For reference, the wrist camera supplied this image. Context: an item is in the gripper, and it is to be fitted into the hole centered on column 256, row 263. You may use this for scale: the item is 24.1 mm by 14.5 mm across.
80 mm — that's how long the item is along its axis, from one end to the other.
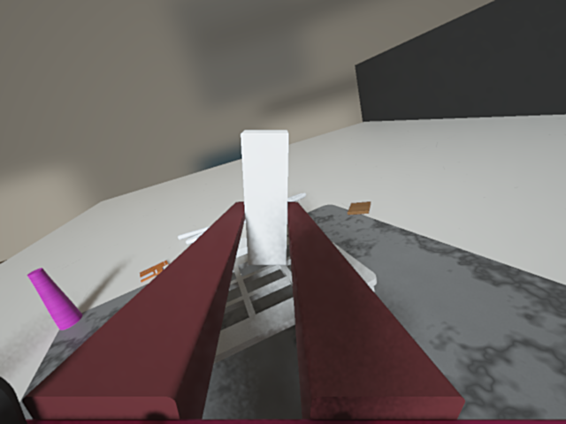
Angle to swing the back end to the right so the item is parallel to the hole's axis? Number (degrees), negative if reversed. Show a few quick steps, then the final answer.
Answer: Bottom at (267,258)
50 mm back along its center line: (266,185)
If it were straight, that would be at (244,187)
The difference has a component of 20.9 px to the right
At about 1.71 px/mm, that's 20.9 / 1.71 = 12.2 mm
Its back end leans asin(12.2 / 50) = 14° that way, so its bottom points to the left
Answer: -14
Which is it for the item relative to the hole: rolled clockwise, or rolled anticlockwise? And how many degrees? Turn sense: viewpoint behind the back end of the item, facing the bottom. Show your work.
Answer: Across its bottom, its midline runs from (249,258) to (285,258)
Matched to the hole, that would run from (249,261) to (284,255)
So it's rolled about 19° clockwise
Answer: clockwise, 19°
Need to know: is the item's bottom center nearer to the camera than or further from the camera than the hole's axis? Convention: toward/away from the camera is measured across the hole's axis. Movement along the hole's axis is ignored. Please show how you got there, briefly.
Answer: Bottom at (267,258), hole at (256,263)
Gap along the axis ≈ 5.7 mm
Pushed straight in, it lands at (269,265)
Its miss has a component of 6.2 px nearer to the camera
Scale that way ≈ 0.77 px/mm
Offset = 6.2 / 0.77 = 8.1 mm
Answer: nearer
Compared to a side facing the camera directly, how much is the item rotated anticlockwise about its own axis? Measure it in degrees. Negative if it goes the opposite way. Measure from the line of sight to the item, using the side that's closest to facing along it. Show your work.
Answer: Across its bottom, its midline runs from (249,258) to (285,258)
Square to the camera, that would run from (248,258) to (285,258)
So it's rolled about 2° clockwise
Answer: -2
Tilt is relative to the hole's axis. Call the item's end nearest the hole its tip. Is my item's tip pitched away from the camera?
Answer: Yes.
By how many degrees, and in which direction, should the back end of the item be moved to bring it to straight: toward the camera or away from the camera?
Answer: 5°, away from the camera
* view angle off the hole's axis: 59°
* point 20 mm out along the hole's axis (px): (248,238)
